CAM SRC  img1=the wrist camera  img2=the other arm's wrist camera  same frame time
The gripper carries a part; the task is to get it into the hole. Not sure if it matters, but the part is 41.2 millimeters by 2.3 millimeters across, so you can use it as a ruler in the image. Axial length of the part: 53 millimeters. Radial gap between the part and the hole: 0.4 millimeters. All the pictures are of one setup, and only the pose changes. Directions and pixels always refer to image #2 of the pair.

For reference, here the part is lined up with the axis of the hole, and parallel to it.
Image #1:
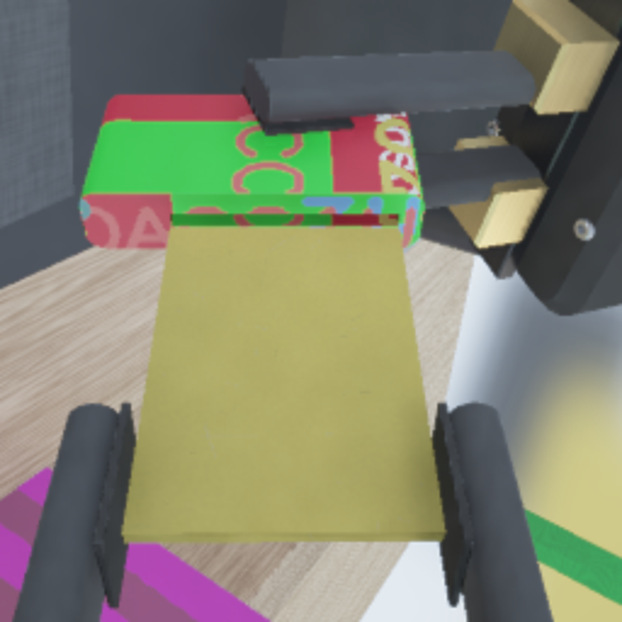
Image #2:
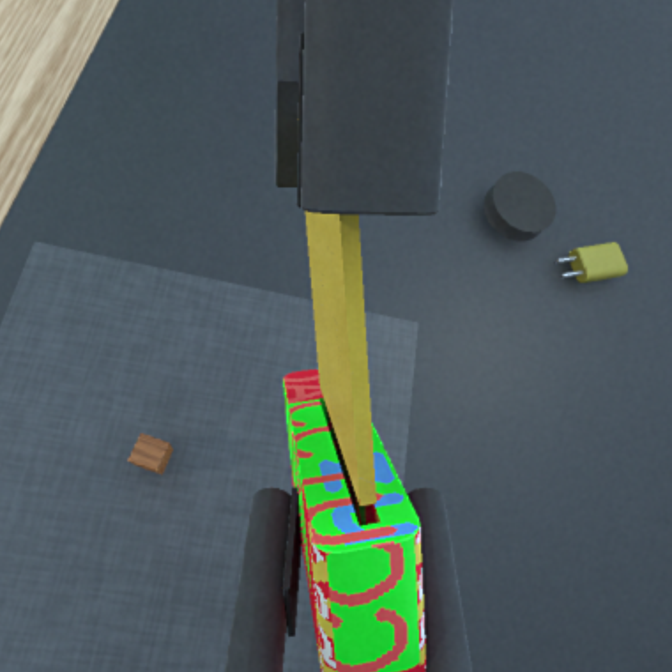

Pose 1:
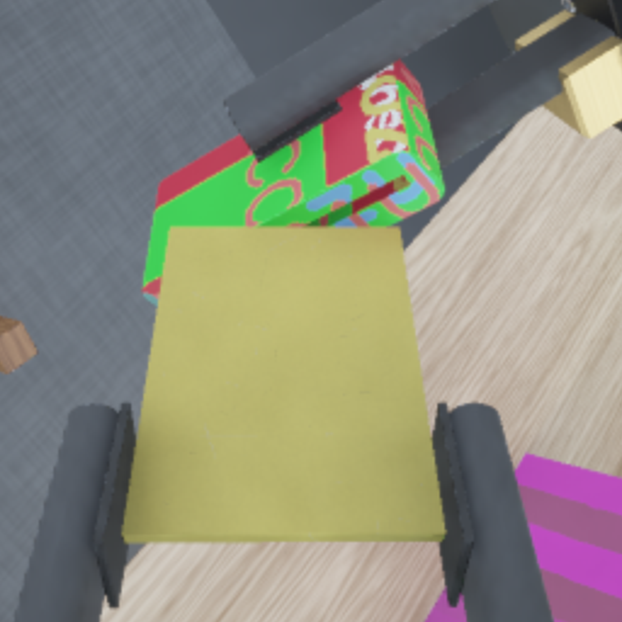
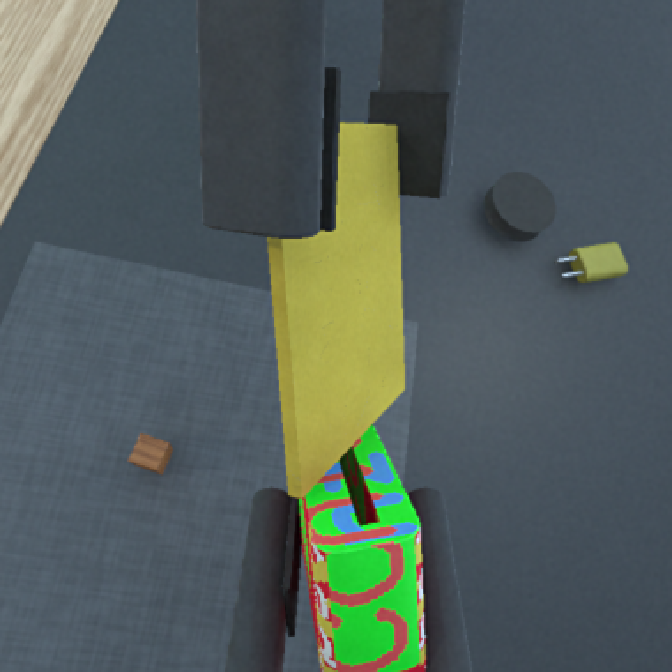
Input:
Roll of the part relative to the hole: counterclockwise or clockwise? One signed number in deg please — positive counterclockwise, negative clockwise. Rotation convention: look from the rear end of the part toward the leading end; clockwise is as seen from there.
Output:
-37
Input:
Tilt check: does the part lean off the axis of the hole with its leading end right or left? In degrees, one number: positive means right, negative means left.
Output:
-1
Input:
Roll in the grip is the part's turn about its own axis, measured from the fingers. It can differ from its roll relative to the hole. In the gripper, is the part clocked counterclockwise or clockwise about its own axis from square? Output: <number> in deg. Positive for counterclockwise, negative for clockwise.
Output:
0
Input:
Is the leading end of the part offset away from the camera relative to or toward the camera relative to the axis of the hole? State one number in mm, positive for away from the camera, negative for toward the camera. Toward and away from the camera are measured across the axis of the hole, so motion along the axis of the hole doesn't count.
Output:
+4
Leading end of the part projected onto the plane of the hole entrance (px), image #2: [357, 436]

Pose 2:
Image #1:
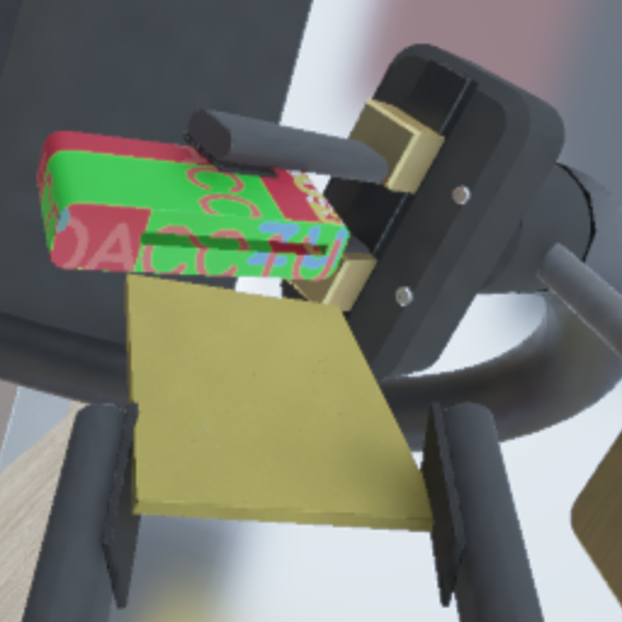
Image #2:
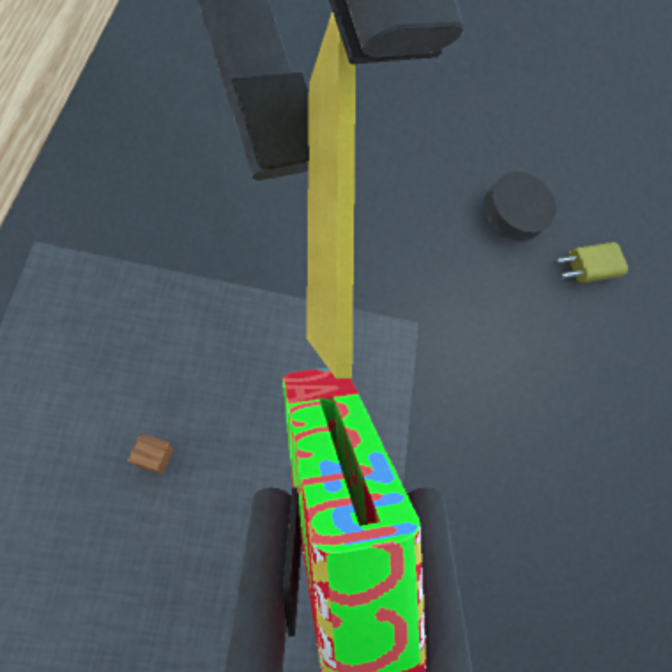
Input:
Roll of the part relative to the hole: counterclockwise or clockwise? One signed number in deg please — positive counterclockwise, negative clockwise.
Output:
0
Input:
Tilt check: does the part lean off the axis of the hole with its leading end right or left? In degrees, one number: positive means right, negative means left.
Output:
-5
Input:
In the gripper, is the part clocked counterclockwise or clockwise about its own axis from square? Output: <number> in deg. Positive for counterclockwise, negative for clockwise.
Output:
-17
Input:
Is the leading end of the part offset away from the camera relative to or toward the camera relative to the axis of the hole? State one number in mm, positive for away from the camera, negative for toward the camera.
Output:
+5
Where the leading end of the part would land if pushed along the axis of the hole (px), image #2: [331, 434]

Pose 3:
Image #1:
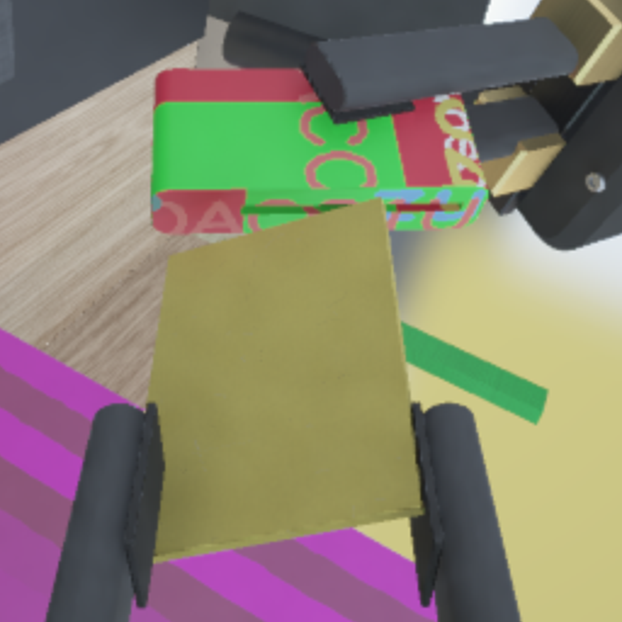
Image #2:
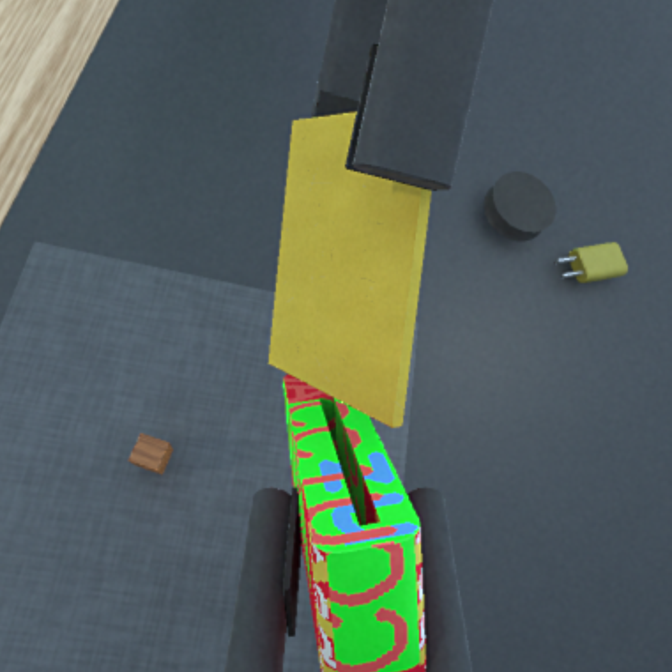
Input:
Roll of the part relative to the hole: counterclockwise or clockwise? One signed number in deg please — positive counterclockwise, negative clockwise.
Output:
+27
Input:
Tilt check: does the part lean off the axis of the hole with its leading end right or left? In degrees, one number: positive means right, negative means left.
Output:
-11
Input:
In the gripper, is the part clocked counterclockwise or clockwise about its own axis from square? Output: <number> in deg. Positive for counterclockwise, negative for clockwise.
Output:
+22
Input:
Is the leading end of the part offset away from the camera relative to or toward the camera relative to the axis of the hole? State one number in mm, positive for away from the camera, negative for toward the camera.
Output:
+15
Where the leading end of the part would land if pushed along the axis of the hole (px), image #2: [327, 409]

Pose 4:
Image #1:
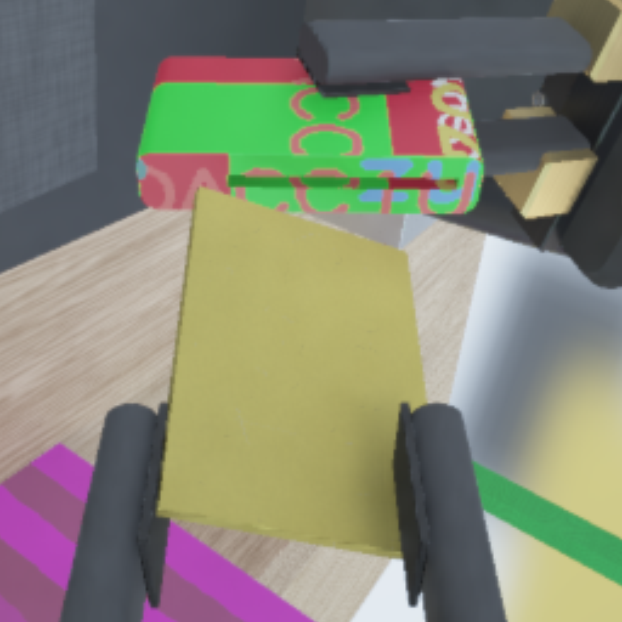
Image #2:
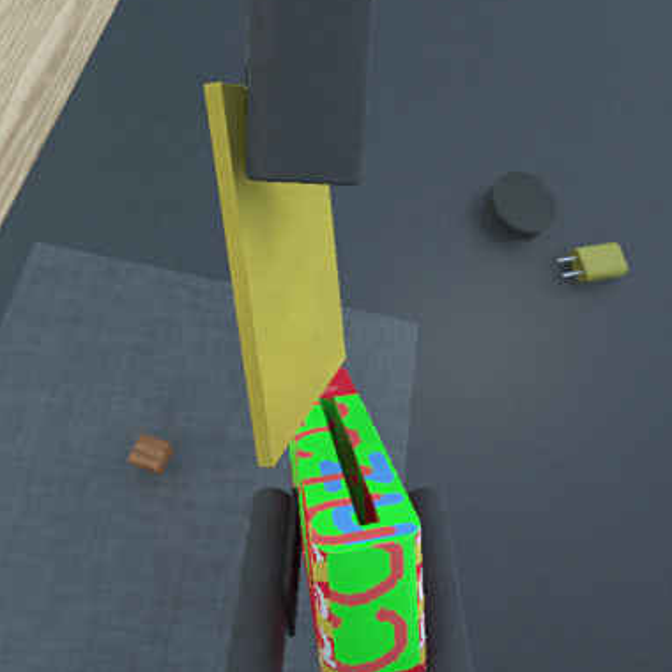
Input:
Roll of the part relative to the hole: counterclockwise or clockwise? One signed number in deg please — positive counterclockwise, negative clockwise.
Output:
-25
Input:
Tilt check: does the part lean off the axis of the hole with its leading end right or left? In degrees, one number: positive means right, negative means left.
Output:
+1
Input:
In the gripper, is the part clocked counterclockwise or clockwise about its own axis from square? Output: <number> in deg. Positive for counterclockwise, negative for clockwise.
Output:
-25
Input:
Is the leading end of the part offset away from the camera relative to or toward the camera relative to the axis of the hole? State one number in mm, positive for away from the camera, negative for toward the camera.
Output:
+6
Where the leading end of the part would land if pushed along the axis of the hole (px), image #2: [312, 432]
